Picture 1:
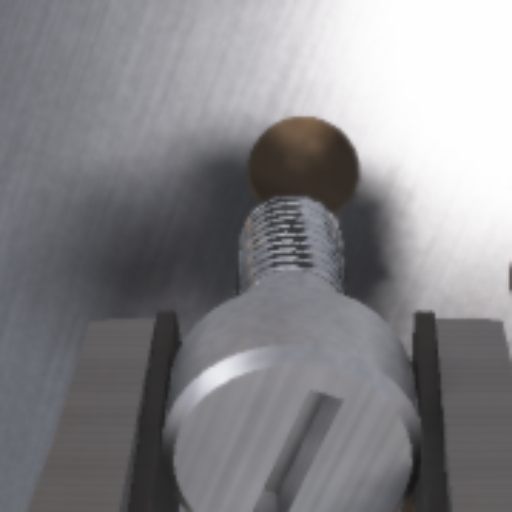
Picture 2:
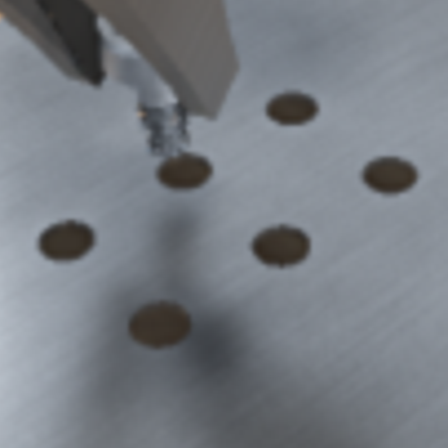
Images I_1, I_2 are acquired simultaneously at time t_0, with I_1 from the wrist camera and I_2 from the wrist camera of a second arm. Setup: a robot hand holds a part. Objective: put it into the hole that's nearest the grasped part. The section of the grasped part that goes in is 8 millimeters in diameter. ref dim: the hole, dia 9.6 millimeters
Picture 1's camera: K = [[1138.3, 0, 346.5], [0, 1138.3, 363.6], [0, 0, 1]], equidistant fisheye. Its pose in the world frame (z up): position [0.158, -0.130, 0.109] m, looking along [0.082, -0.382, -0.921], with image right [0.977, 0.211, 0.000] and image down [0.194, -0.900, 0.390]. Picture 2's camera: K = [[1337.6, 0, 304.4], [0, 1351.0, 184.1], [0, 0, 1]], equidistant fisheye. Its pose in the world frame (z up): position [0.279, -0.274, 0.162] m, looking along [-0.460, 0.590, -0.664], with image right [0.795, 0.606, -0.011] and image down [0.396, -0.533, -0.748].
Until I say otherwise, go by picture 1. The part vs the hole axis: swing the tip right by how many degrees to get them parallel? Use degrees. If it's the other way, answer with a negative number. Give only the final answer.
3

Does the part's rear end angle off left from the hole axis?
no

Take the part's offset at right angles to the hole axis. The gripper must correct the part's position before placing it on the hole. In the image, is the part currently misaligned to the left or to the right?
To the left

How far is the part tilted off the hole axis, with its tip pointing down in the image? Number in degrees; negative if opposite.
-10

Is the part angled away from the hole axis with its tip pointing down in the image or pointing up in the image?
up

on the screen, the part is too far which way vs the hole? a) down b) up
a

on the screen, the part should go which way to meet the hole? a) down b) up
b
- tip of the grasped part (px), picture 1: (291, 239)
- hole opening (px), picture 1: (303, 171)
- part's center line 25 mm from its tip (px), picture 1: (292, 430)
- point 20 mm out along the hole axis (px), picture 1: (292, 239)
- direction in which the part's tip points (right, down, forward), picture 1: [-0.05, -0.55, 0.84]
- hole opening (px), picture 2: (184, 171)
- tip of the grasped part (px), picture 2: (167, 140)
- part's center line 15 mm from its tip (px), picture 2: (155, 77)
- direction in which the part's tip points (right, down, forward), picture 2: [0.04, 0.62, 0.79]
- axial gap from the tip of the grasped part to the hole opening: 8.9 mm
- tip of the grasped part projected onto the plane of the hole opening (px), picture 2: (171, 182)
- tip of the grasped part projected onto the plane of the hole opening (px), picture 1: (295, 209)

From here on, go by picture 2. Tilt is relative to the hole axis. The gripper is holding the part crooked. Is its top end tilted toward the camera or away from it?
toward

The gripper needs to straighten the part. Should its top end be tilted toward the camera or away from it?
away
